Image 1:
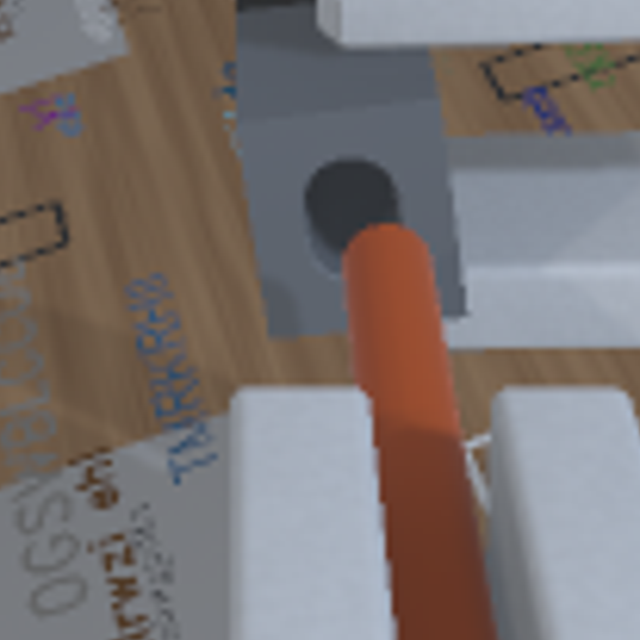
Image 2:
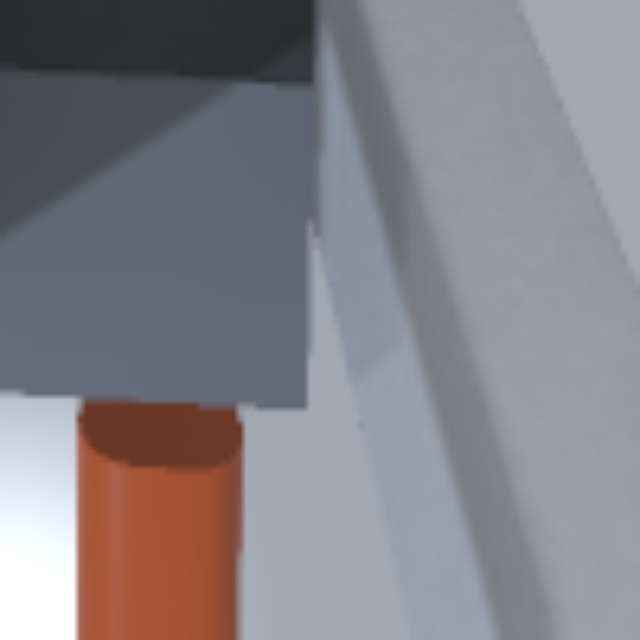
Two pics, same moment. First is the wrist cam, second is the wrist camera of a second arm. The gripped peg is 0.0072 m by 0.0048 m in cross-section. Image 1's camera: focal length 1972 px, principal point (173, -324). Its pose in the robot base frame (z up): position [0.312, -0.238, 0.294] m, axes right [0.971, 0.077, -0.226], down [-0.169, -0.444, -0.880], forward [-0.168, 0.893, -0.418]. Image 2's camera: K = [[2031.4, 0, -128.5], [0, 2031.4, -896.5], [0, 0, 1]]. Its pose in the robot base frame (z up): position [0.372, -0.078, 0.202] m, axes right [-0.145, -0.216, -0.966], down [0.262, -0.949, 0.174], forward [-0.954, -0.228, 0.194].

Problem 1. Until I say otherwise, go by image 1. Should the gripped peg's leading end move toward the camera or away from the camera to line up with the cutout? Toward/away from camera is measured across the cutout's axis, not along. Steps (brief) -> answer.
Image 1: tip at (389, 283), cutout at (353, 221)
Image 2: tip at (160, 422), cutout at (132, 297)
Let g be the gap along the axis, d the offset away from image 1's camera, and s the offset to the right in image 1
s ≈ 1.6 mm
In image 1 it looks 3.4 mm out along the axis: 0.51 g + 0.86 d - 0.01 s = 3.4
In image 2 it looks 4.7 mm out along the axis: 0.76 g - 0.04 d + 0.65 s = 4.7
Solving: g = 4.9 mm, d = 1.1 mm
So: Toward

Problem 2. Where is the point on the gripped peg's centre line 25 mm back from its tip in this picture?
(434, 609)

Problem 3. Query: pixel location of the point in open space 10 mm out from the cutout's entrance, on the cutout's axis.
(364, 322)

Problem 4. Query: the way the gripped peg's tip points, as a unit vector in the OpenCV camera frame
[0.03, -0.25, 0.97]

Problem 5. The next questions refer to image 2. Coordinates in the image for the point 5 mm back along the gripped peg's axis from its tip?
(159, 520)

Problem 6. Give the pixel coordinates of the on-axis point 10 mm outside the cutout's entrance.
(131, 492)

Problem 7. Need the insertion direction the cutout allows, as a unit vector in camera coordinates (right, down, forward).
[-0.02, -0.98, -0.17]

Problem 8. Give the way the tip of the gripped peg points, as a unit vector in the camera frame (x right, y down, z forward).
[-0.02, -0.98, -0.17]

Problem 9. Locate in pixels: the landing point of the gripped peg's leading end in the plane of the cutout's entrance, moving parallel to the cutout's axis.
(160, 325)

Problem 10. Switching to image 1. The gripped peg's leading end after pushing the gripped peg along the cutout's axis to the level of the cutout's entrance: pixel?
(383, 236)
